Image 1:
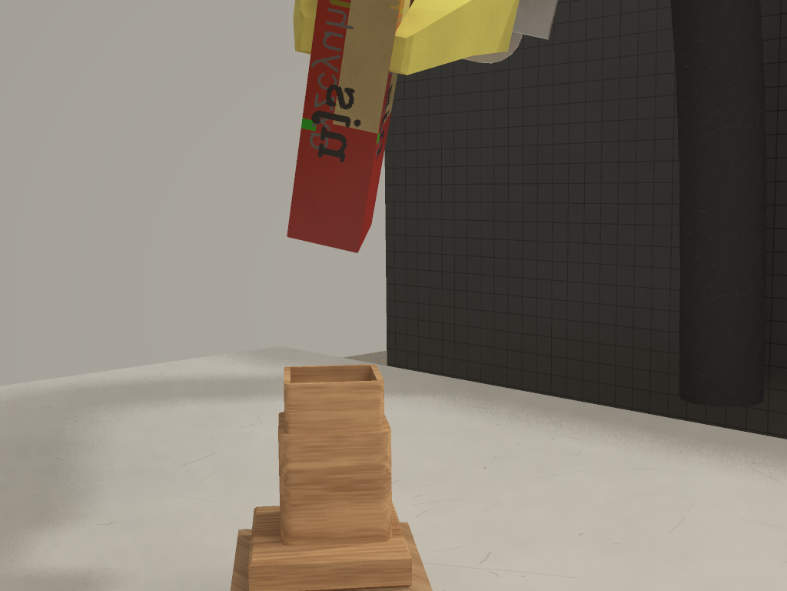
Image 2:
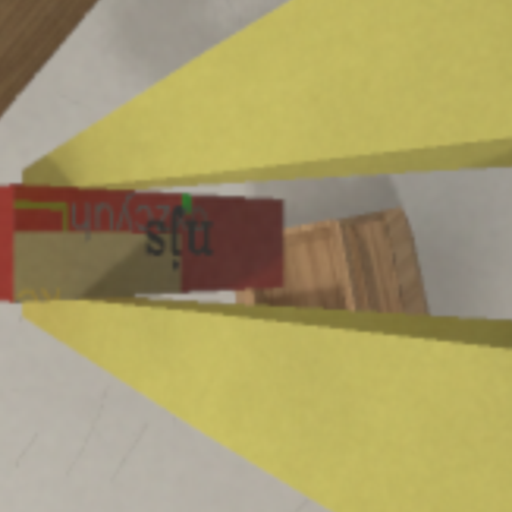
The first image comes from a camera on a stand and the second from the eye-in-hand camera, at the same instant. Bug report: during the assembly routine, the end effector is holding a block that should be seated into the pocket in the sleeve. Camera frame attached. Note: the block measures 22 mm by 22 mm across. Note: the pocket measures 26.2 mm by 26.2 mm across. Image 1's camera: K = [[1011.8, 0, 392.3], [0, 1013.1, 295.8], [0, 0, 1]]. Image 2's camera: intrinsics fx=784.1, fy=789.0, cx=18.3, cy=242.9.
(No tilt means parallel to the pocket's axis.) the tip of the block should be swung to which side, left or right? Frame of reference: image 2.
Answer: left
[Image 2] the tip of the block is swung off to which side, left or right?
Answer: right
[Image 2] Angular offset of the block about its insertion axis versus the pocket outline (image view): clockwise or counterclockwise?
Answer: clockwise
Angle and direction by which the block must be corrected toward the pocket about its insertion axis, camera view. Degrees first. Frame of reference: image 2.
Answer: 14° counterclockwise
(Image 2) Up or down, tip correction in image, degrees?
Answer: Down 9°
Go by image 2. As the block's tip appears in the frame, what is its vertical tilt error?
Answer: Tip tilted up
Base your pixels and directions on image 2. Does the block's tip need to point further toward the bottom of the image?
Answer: Yes
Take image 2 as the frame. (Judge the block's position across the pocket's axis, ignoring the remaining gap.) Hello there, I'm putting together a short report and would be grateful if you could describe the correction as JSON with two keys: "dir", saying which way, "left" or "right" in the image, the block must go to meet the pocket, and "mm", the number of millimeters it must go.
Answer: {"dir": "right", "mm": 1.8}
